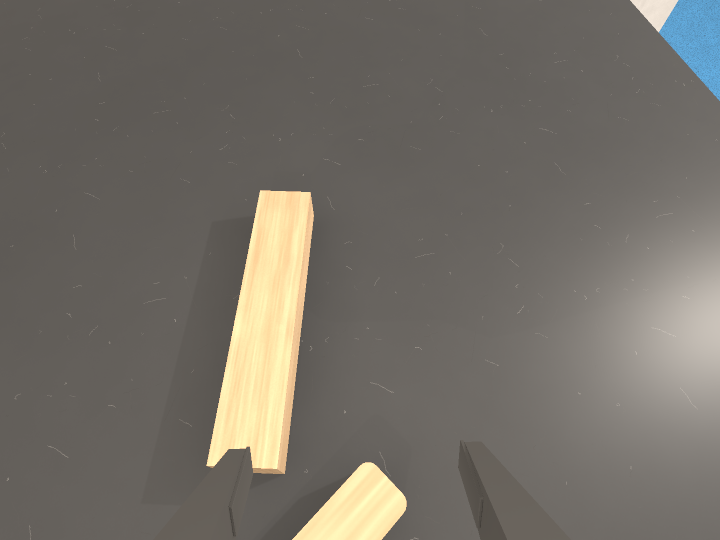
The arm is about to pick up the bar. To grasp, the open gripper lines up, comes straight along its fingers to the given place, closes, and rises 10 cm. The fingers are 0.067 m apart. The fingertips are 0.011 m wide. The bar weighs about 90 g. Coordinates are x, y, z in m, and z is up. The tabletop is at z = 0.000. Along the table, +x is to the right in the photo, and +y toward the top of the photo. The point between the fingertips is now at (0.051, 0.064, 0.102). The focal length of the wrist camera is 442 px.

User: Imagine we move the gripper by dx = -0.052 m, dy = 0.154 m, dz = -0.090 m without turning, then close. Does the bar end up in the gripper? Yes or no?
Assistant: Yes
